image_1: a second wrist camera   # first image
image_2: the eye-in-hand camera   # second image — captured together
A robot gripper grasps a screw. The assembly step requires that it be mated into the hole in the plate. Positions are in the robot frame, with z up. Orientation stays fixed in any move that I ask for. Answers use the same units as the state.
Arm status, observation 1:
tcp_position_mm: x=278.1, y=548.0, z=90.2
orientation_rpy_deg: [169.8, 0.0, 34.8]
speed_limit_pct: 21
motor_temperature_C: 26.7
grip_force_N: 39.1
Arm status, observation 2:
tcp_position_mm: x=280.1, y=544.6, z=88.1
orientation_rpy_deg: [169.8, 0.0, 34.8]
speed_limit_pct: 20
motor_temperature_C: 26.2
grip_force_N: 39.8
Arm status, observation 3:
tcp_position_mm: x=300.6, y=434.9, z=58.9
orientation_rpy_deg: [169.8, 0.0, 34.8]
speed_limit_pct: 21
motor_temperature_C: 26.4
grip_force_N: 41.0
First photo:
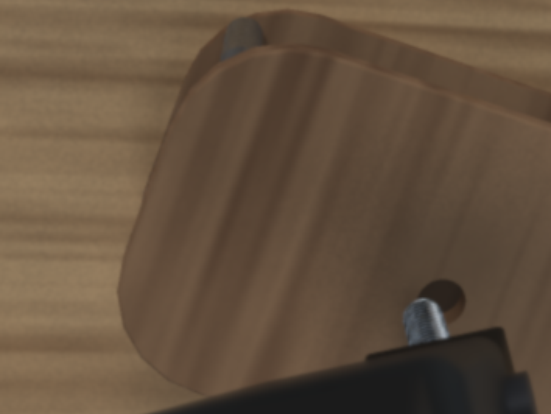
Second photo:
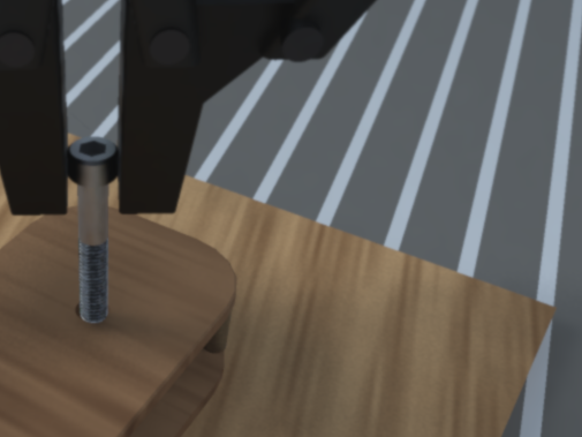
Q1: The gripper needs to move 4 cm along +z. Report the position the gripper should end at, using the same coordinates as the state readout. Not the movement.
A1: x=300.6, y=434.9, z=98.9
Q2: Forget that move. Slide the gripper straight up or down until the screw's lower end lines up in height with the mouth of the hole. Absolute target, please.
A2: x=300.6, y=434.9, z=57.5
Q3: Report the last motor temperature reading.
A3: 26.4 C
